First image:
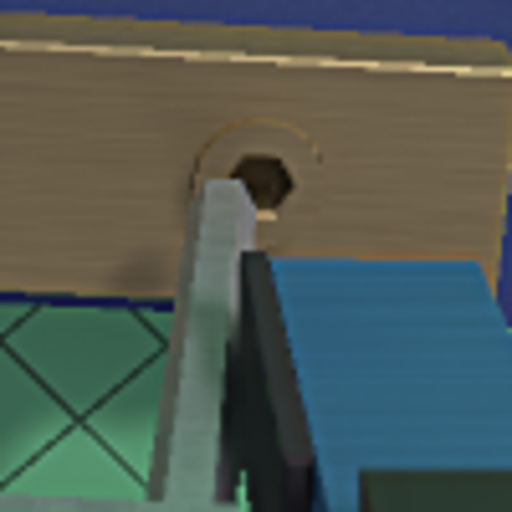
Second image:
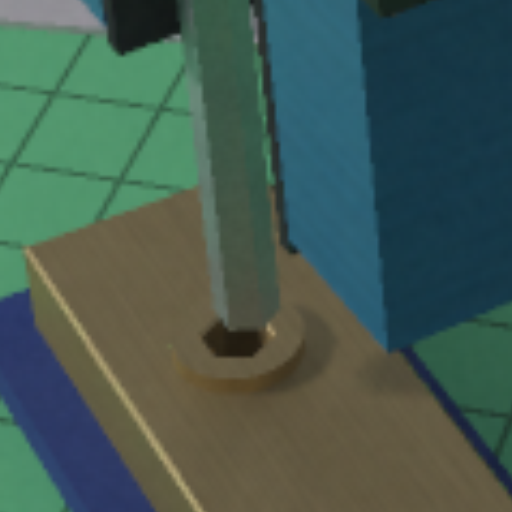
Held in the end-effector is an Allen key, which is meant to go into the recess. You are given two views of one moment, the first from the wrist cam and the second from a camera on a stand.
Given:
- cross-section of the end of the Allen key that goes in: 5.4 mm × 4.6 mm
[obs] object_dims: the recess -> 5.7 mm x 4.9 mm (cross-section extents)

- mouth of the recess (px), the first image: (259, 186)
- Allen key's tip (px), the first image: (222, 205)
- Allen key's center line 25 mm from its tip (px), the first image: (210, 322)
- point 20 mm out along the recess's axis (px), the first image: (283, 282)
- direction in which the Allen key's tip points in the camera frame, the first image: [0.06, -0.21, 0.98]
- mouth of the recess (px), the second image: (236, 333)
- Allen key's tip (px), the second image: (247, 310)
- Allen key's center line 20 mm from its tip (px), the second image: (228, 134)
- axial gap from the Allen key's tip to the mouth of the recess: 5.2 mm
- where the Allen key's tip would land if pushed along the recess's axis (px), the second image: (253, 359)
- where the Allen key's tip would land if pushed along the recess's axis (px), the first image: (218, 182)
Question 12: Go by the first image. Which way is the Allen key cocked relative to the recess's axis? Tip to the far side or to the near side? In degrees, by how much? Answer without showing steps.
4° to the far side
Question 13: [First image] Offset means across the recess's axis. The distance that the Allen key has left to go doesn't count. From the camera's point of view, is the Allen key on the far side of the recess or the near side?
The near side
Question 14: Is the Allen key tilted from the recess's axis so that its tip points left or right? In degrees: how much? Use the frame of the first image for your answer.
5° right
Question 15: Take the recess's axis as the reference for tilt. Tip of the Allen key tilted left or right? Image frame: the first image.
Right
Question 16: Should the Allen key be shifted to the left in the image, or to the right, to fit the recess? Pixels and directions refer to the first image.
It should be shifted to the right.
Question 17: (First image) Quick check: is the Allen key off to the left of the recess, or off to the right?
It's off to the left.
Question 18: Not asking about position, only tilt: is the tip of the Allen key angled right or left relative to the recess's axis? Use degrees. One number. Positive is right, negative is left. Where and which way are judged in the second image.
0
